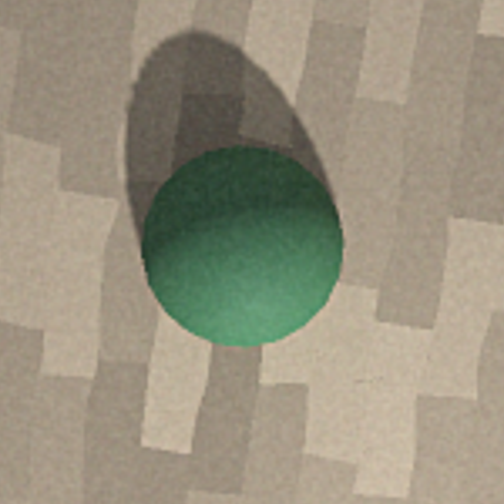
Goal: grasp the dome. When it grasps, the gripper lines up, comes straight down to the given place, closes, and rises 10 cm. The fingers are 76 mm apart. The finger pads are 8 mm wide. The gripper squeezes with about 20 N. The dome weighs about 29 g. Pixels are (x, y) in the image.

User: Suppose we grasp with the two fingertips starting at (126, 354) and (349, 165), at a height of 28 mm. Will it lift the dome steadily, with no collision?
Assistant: No
